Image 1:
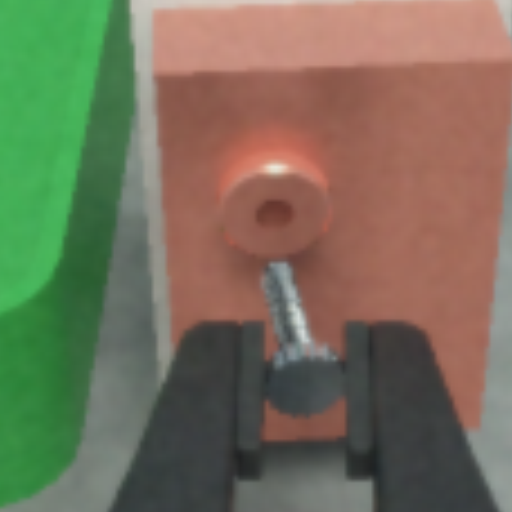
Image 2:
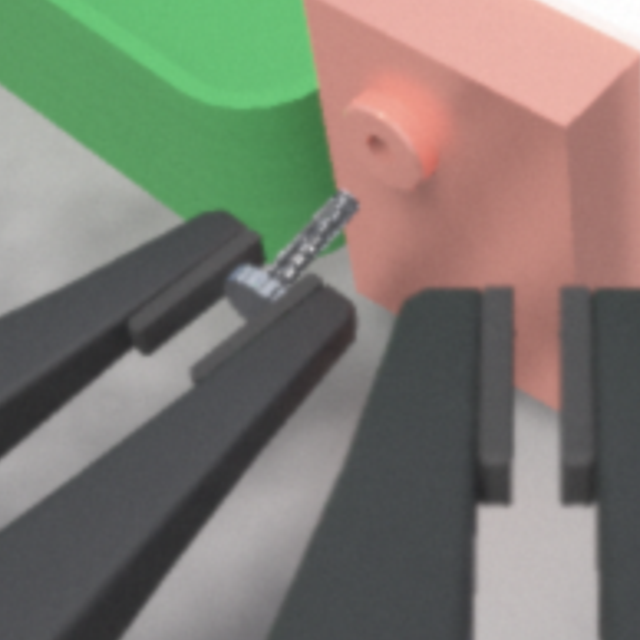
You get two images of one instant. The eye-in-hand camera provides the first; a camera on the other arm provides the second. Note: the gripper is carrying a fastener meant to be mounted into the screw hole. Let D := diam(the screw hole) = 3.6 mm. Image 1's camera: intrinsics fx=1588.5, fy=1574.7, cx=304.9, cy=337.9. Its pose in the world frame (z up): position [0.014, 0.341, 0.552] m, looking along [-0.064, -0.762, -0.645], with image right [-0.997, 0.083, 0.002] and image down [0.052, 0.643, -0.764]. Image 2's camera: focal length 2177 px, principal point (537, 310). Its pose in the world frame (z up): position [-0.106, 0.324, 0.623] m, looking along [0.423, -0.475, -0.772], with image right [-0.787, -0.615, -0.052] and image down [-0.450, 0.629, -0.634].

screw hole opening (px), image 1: (274, 214)
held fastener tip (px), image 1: (276, 273)
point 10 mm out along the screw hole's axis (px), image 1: (282, 279)
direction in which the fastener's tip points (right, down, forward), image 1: [-0.17, -0.64, 0.75]
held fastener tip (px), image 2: (349, 200)
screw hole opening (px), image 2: (380, 149)
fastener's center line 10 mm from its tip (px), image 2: (289, 265)
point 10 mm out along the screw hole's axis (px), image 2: (314, 209)
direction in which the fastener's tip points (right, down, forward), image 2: [0.54, -0.67, 0.51]
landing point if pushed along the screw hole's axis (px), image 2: (382, 169)
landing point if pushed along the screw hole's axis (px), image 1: (272, 241)
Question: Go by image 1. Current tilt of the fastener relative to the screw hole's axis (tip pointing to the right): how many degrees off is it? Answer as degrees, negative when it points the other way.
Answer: -5
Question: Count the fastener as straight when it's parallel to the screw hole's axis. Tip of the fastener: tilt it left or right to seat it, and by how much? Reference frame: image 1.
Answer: Right by 5°
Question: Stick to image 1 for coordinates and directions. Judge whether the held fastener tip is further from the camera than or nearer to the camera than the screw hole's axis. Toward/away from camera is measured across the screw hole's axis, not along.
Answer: further
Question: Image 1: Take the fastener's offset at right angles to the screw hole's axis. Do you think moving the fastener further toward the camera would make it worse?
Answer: No
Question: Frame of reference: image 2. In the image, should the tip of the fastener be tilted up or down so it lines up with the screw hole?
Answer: down
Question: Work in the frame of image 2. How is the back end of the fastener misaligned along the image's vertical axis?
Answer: Tilted down
